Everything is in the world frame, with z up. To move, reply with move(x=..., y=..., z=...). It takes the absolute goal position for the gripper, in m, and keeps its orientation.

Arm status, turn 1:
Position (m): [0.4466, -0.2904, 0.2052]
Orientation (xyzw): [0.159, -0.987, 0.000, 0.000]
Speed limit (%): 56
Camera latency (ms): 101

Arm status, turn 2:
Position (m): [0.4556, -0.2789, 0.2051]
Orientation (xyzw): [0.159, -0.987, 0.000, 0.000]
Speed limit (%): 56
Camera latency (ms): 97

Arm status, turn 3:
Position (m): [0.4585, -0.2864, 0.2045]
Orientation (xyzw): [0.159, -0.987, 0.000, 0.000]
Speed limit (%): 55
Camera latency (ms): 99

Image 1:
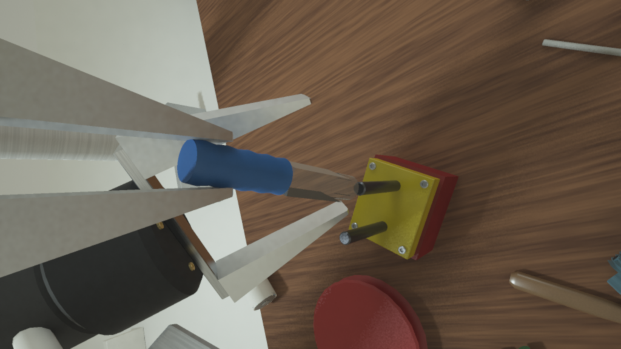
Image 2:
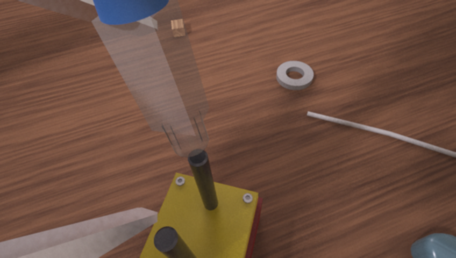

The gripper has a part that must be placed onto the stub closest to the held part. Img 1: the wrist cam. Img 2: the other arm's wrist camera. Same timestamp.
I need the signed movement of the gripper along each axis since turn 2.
[0.0029, -0.0075, -0.0006]
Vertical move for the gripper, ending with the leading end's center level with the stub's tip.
move(x=0.4585, y=-0.2864, z=0.1948)
